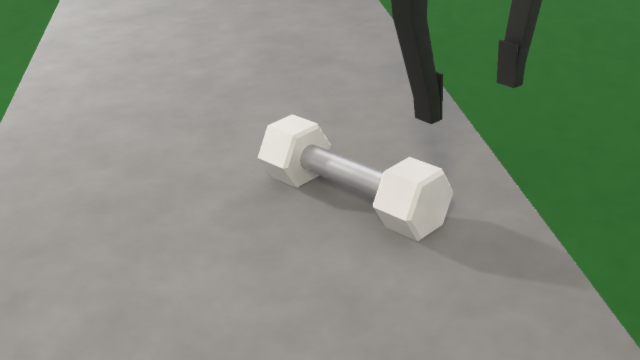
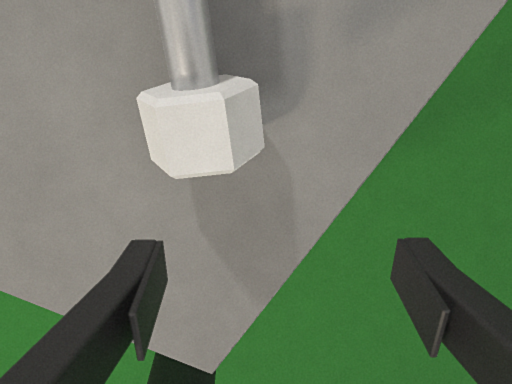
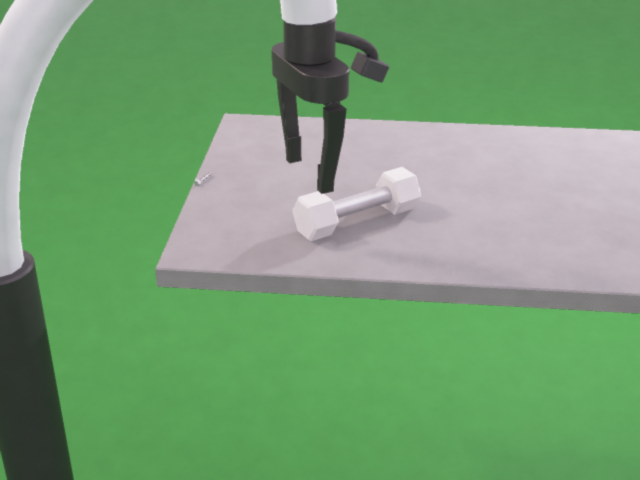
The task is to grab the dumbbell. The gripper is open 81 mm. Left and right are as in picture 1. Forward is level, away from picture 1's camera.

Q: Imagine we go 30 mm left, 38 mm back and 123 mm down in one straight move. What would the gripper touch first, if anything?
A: The table
